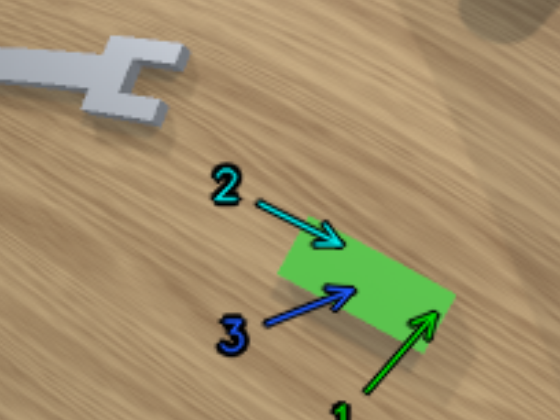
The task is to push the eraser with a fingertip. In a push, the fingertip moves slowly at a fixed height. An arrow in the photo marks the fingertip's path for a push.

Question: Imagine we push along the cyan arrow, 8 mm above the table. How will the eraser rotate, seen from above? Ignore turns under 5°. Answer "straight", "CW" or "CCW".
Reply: CW
